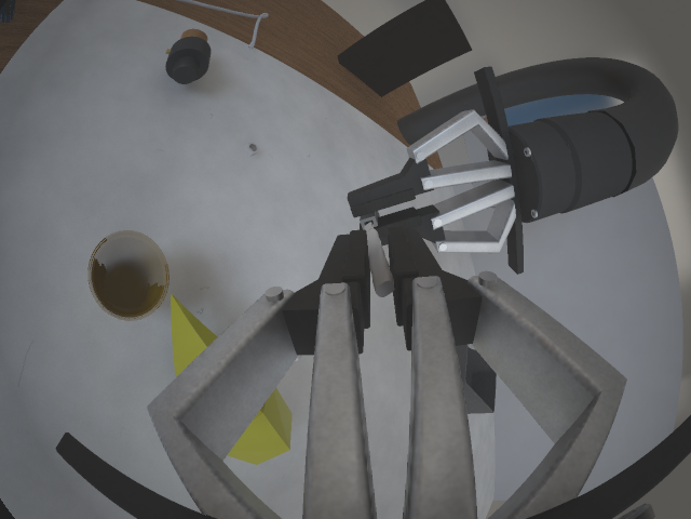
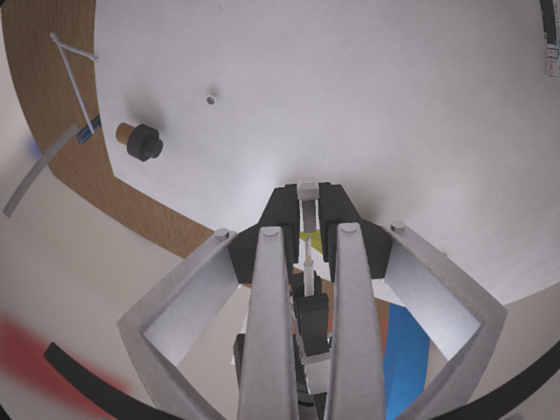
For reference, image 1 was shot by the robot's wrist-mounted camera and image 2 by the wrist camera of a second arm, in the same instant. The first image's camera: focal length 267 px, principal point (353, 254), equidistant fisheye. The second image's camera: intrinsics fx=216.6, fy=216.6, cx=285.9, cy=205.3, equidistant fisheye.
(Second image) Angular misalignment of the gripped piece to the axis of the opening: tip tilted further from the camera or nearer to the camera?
Further
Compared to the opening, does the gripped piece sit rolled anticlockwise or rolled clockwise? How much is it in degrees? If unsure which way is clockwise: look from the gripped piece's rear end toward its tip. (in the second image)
Unclear from this view: probably between 11 degrees anticlockwise and 43 degrees anticlockwise. A closer look or another angle would help.
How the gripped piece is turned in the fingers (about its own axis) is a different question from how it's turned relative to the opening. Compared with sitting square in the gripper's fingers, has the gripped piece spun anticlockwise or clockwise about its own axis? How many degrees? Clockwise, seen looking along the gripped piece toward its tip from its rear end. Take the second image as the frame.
Hard to tell from this view: probably between 24 degrees anticlockwise and 56 degrees anticlockwise. A closer look or another angle would help.
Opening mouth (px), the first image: (368, 223)
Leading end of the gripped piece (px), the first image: (368, 225)
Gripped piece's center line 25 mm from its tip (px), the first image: (373, 243)
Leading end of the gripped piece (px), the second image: (307, 238)
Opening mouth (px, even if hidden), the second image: (309, 227)
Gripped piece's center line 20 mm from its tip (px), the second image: (308, 270)
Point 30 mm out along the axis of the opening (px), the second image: (311, 272)
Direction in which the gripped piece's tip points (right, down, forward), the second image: [-0.08, -0.92, -0.38]
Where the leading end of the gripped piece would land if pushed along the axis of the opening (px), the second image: (307, 227)
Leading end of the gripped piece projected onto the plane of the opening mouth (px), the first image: (368, 221)
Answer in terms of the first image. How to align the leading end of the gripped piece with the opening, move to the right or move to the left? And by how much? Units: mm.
0.3 mm right
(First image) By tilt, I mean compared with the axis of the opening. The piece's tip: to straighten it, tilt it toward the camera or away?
Toward, by 2°.
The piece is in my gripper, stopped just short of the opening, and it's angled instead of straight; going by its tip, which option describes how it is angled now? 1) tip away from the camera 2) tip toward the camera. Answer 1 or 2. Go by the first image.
1
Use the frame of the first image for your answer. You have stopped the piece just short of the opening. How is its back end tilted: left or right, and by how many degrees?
Right, 5°
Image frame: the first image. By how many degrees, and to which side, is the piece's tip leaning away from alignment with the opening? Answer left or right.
5 degrees, left
